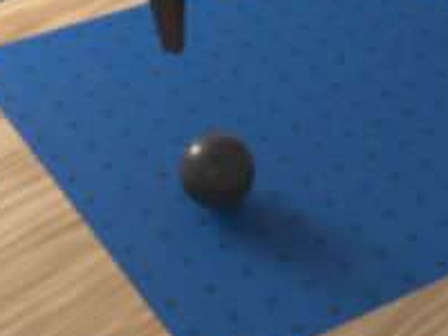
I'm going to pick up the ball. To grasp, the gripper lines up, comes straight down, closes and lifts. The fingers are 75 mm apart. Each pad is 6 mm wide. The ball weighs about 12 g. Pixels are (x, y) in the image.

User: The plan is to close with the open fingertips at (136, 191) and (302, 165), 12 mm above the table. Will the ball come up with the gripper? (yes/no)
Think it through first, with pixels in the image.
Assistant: Way in: clear.
The fingers overlap it by 21 mm from their tips.
Width at the pads: 33 mm
Once gripped, the pads press on it head-on.
Weight: about 12 g
Center of mass: (216, 170), 0 mm horizontally from the middle of where it's gripped
The pads can hold that.
Answer: yes
